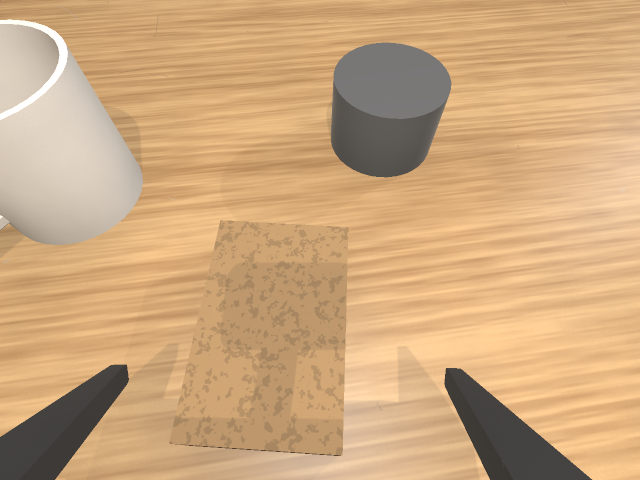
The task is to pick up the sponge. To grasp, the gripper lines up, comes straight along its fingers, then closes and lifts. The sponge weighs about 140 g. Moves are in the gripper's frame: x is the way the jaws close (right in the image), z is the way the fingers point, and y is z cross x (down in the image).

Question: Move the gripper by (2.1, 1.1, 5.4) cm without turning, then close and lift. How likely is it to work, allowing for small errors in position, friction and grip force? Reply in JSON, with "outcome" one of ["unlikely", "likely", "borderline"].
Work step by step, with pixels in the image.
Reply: Open fingertips: (230, 324) and (449, 326)
Their height above the table: 1.2 cm
Way in: a finger hits the sponge at (216, 359).
Answer: {"outcome": "unlikely"}

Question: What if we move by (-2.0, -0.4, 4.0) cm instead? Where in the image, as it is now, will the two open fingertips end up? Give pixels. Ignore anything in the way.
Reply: (126, 308) and (369, 311)

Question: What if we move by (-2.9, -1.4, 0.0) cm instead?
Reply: (31, 333) and (358, 337)

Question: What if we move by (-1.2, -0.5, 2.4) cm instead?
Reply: (126, 323) and (395, 326)

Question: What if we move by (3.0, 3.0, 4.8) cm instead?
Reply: (248, 369) and (469, 371)
